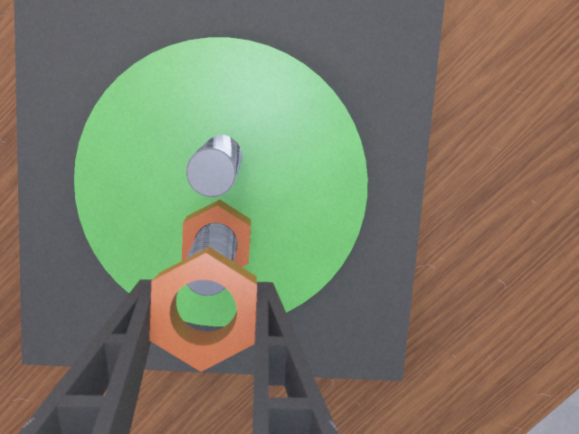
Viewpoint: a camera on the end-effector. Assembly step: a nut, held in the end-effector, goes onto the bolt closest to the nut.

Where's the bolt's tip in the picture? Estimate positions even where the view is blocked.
(206, 273)
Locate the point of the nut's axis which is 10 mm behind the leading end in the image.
(204, 309)
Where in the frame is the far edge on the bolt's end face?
(201, 294)
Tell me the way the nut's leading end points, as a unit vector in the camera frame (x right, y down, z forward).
[-0.05, -0.07, 1.00]
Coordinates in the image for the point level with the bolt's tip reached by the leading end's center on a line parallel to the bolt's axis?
(216, 266)
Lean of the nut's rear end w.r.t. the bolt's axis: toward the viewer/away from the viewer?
toward
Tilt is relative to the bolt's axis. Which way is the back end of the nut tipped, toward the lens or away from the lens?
Toward the lens
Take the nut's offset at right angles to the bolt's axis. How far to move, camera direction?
3 mm away from the camera.
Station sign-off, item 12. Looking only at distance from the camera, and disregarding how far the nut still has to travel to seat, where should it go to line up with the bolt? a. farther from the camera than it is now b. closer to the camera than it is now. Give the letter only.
a
